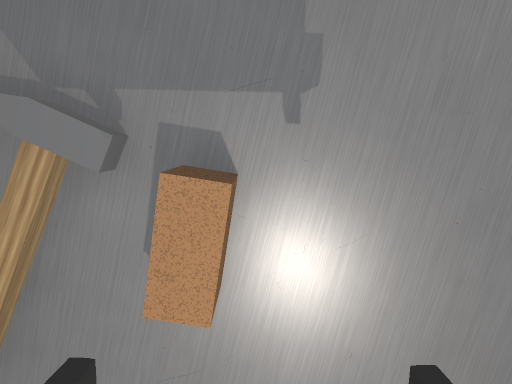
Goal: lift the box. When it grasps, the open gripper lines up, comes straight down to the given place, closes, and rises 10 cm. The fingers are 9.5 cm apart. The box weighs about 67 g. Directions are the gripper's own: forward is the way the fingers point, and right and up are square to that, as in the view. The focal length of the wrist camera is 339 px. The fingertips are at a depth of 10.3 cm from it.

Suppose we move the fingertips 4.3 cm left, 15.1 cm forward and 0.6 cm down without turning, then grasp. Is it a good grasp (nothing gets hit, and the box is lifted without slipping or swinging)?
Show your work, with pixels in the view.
Open fingertips: [134, 243] and [261, 246]
Their height above the table: 2.3 cm
Way in: clear.
The fingers overlap it by 4.1 cm from their tips.
Width at the pads: 4.5 cm
Once gripped, the pads press on it about 5° from head-on.
Weight: about 67 g
Center of mass: [195, 238], 0.8 cm horizontally from the middle of where it's gripped
The pads can hold that.
Answer: Yes.

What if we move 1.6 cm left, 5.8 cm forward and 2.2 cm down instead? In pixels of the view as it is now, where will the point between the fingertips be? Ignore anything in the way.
[221, 336]
